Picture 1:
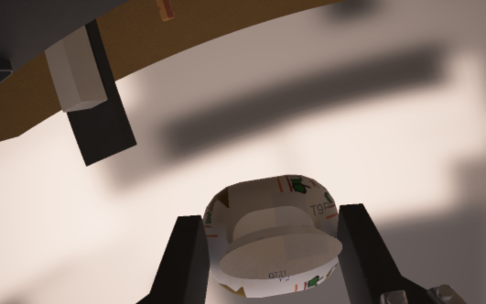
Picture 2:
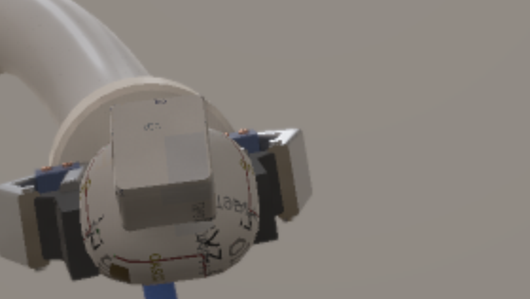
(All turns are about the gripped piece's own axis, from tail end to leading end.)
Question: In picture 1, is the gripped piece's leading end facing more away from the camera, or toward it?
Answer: away

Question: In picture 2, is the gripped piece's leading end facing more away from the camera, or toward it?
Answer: toward

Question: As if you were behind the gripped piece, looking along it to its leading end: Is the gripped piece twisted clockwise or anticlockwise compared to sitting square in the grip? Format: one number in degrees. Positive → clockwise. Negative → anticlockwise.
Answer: -5
